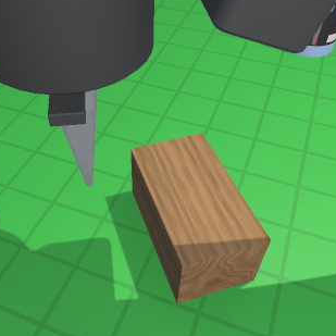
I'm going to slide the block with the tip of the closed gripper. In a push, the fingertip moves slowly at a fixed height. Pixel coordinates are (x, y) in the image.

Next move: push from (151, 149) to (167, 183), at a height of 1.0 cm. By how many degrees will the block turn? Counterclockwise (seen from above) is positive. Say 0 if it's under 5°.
0
